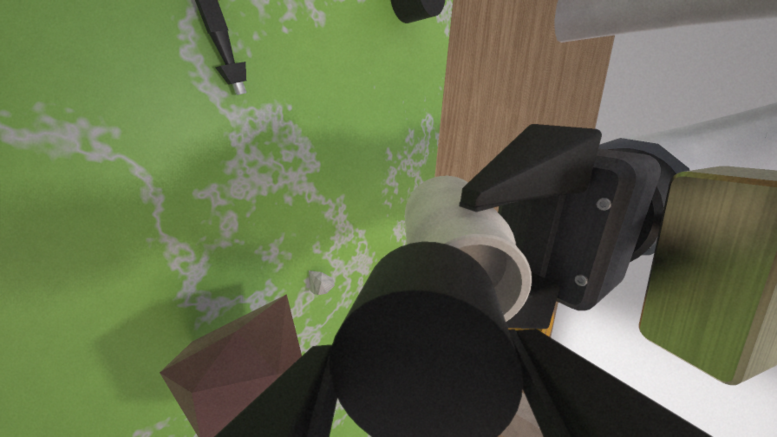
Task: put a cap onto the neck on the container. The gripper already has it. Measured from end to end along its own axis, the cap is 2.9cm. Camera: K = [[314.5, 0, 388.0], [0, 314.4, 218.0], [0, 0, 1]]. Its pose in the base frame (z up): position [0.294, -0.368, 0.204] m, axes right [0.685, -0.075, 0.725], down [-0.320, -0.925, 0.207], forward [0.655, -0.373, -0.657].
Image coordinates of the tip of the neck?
(474, 286)
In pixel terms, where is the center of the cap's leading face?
(428, 303)
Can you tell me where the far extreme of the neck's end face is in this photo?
(485, 329)
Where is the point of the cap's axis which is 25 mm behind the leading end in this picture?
(422, 363)
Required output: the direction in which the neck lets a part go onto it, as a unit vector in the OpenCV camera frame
[0.03, -0.33, 0.94]
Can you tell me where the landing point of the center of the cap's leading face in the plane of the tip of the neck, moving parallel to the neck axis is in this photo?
(426, 293)
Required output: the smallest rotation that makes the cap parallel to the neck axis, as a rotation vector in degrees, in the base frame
[5, 8, 5]
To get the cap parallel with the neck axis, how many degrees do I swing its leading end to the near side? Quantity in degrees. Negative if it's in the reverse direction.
8.2
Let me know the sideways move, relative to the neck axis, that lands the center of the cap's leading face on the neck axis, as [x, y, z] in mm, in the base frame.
[9.4, 1.4, 10.4]
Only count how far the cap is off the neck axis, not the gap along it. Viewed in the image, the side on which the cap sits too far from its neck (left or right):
Left
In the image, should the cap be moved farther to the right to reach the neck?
Yes
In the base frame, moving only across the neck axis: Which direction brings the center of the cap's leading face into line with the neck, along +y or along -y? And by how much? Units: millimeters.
+y, 1.4 mm
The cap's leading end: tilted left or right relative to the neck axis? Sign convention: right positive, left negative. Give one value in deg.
6.0
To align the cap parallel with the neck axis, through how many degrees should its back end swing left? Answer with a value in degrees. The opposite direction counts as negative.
-6.0
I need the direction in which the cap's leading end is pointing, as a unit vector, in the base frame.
[0.82, -0.16, -0.55]
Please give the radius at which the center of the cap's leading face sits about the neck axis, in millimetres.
14.1 mm
